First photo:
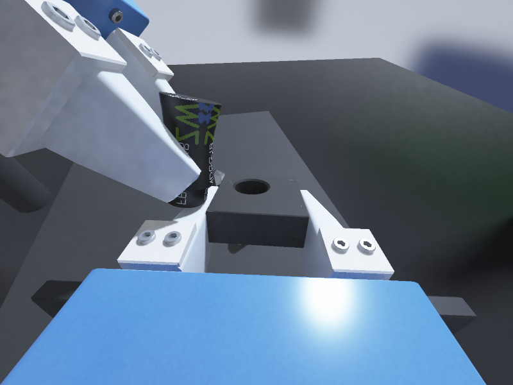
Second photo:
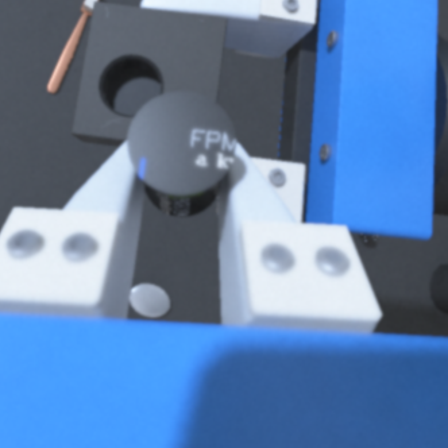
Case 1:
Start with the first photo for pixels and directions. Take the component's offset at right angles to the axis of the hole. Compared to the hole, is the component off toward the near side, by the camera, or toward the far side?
Toward the near side, 12.2 mm.
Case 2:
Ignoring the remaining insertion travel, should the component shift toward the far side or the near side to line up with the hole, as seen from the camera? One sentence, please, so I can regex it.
It should shift toward the far side.
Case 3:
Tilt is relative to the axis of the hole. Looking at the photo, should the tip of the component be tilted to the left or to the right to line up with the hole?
To the right.
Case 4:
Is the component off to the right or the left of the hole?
It's off to the left.
